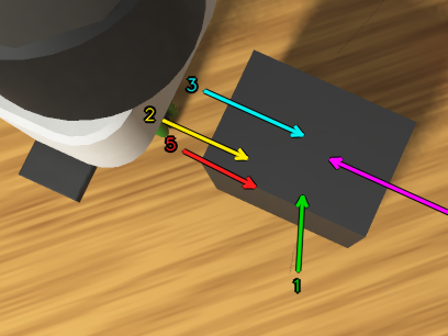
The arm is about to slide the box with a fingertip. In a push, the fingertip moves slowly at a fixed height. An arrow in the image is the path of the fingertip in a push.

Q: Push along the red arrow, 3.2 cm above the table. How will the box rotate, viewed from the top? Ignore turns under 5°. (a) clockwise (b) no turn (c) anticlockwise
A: c
